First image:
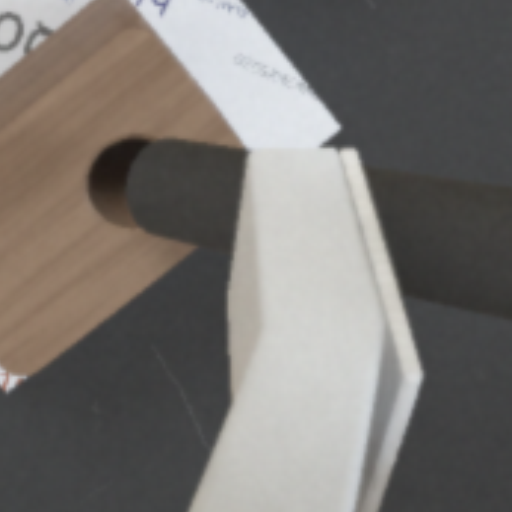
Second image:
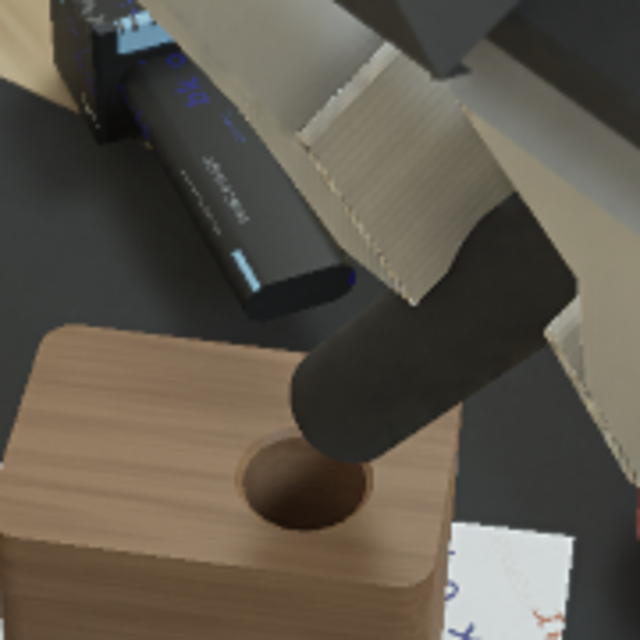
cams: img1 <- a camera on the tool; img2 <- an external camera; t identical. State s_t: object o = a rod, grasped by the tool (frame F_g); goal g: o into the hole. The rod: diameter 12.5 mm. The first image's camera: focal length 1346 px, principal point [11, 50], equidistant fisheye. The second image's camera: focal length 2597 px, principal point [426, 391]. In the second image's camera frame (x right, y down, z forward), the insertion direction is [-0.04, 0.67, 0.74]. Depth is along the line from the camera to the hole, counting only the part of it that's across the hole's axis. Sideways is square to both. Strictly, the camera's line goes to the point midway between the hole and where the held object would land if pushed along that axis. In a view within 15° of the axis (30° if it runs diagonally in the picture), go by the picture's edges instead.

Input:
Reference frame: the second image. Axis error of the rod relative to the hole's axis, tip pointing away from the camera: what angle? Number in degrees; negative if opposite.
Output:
+21
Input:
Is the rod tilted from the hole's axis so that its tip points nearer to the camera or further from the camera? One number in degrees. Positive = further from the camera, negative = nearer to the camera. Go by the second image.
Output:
+21
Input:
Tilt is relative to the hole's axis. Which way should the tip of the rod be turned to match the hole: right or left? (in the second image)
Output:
Right
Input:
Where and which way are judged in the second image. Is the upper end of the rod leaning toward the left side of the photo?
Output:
No
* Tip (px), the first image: [166, 187]
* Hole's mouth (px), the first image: [134, 185]
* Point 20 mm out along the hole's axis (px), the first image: [149, 228]
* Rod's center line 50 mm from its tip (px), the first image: [479, 247]
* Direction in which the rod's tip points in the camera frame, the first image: [-0.52, -0.04, 0.85]
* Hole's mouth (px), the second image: [304, 478]
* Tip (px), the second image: [346, 403]
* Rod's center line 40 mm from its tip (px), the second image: [549, 255]
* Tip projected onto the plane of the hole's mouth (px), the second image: [344, 480]
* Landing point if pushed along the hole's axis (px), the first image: [156, 164]
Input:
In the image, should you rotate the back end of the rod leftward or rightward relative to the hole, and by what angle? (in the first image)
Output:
Leftward, 32°
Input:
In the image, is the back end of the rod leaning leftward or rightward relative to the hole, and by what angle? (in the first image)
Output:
Rightward, 32°
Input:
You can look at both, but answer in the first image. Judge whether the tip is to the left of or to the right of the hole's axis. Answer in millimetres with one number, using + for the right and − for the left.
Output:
+3.7
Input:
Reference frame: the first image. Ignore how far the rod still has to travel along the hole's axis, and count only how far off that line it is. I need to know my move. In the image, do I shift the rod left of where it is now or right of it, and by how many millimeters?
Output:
Left of it, 3.7 mm
